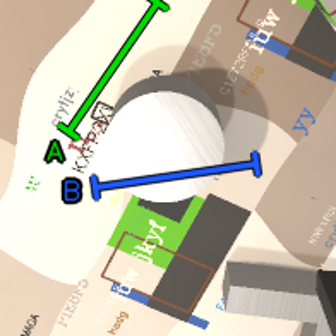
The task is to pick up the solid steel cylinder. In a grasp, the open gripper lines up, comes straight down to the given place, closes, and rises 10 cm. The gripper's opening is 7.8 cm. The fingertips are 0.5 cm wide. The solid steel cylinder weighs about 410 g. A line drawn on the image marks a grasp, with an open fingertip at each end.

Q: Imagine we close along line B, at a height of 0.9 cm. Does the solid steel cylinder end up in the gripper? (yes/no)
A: no
